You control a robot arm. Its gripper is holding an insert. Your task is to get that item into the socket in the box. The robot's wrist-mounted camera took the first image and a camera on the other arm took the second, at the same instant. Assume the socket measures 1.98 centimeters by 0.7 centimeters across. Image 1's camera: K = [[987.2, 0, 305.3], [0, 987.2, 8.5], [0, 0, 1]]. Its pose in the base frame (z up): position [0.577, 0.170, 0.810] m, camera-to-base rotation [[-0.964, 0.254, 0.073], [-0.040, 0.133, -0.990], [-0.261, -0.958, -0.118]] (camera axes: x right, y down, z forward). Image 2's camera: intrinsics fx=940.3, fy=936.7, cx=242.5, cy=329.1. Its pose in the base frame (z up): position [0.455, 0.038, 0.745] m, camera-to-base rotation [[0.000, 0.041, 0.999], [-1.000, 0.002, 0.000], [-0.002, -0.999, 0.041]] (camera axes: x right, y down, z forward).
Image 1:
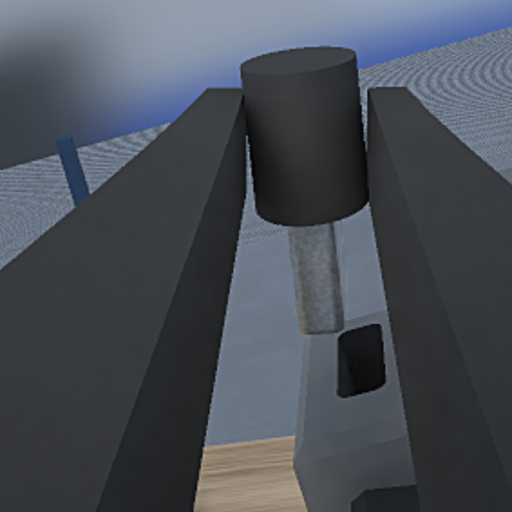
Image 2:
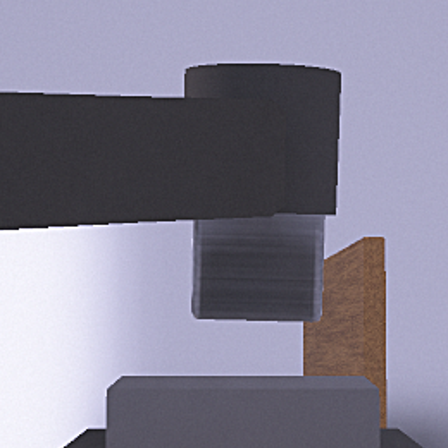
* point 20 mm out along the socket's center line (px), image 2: (256, 242)

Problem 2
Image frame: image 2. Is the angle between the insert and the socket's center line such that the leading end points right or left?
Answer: left

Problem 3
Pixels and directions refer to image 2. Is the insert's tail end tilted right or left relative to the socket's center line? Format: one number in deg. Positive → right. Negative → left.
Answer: 2
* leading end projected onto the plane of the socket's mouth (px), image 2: (256, 378)
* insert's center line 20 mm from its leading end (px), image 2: (259, 183)

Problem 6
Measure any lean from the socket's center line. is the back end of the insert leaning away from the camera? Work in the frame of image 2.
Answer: no

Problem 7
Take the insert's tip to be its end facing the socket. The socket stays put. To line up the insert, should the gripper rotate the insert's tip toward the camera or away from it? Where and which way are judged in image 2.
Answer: Rotate the tip 11° toward the camera.

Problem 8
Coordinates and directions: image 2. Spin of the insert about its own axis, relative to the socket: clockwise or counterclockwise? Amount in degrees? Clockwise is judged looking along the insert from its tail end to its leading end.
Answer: 1° clockwise
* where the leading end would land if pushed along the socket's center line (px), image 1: (342, 363)
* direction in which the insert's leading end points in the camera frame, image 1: [0.10, 0.99, 0.10]
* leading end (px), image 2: (256, 318)
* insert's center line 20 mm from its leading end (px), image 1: (309, 170)
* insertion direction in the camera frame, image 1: [0.29, 0.95, 0.11]
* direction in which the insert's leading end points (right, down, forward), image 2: [-0.03, 0.99, 0.12]

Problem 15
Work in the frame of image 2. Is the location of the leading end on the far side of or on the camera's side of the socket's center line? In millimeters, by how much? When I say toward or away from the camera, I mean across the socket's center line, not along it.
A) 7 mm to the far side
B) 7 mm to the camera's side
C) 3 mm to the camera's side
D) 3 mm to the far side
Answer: D
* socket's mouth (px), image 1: (360, 358)

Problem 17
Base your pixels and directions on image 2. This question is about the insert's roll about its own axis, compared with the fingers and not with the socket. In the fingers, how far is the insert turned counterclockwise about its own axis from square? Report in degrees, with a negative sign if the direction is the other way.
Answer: -3
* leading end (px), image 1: (324, 306)
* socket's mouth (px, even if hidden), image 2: (256, 378)
